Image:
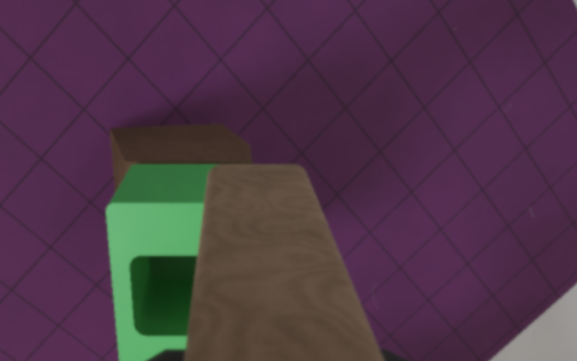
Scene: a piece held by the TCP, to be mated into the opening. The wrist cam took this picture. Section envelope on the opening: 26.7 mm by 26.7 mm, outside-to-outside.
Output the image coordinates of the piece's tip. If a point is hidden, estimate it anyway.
(256, 213)

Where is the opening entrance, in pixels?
(174, 296)

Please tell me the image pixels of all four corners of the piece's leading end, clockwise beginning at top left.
(211, 167), (303, 167), (298, 256), (212, 256)

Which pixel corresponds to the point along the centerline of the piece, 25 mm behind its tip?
(259, 242)

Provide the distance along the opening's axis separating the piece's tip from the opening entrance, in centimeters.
1.44 cm

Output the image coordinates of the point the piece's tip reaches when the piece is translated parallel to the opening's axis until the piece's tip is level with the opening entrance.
(254, 199)

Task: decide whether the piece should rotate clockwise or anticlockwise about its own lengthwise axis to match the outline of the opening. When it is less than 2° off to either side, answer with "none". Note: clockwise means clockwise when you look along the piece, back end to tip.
none

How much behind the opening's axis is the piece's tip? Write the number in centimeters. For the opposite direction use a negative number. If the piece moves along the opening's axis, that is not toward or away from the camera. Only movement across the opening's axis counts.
-3.17

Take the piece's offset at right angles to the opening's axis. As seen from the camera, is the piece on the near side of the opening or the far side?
near

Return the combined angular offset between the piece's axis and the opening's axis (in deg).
0°
